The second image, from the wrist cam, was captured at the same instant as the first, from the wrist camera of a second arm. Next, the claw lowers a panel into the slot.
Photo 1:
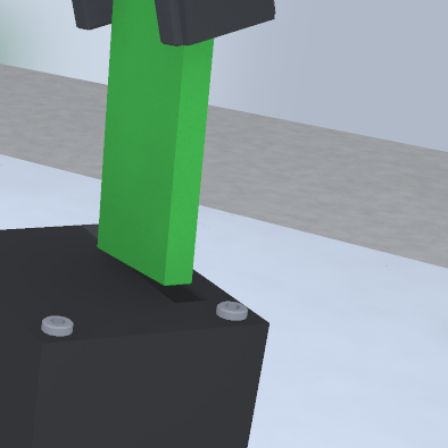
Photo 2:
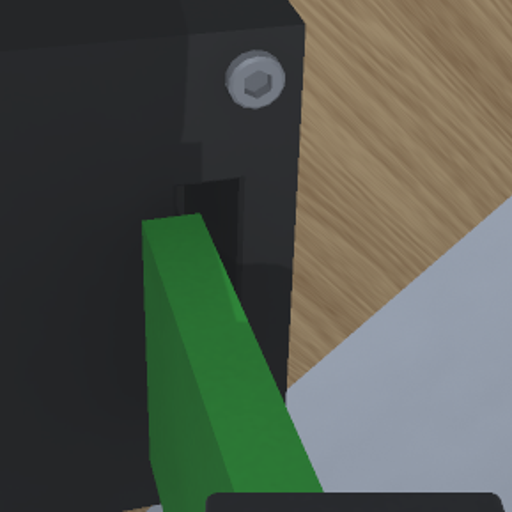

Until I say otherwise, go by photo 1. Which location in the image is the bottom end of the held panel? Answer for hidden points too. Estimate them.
(141, 265)

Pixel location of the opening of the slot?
(154, 273)

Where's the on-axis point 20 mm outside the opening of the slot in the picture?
(166, 186)

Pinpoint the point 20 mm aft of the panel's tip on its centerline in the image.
(148, 174)

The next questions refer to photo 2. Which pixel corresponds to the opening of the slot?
(207, 303)

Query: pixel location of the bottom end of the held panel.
(173, 340)

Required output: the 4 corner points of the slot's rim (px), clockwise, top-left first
(177, 188), (240, 180), (234, 405), (177, 415)

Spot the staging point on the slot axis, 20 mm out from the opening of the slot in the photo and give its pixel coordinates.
(253, 431)

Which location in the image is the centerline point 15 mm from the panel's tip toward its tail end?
(203, 428)

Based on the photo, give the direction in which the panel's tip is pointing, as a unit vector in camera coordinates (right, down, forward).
[-0.25, -0.32, 0.91]

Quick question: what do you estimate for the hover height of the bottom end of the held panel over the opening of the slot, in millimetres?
3.0

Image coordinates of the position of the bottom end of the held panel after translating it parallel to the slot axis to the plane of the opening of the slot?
(168, 322)

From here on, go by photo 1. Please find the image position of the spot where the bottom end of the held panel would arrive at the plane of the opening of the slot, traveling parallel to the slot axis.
(140, 278)

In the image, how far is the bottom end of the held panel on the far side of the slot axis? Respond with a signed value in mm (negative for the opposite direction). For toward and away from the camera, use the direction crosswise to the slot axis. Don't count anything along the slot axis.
-3.9

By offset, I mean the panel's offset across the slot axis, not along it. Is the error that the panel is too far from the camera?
No

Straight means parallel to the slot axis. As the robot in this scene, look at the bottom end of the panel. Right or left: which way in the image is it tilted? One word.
right

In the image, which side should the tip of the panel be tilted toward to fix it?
Left

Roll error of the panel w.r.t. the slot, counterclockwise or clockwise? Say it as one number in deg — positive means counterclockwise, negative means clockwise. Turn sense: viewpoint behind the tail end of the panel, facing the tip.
0

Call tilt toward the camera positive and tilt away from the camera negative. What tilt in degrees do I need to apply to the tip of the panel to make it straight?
-4°

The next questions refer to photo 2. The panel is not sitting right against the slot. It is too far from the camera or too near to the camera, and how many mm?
Too far from the camera, by 0.7 mm.
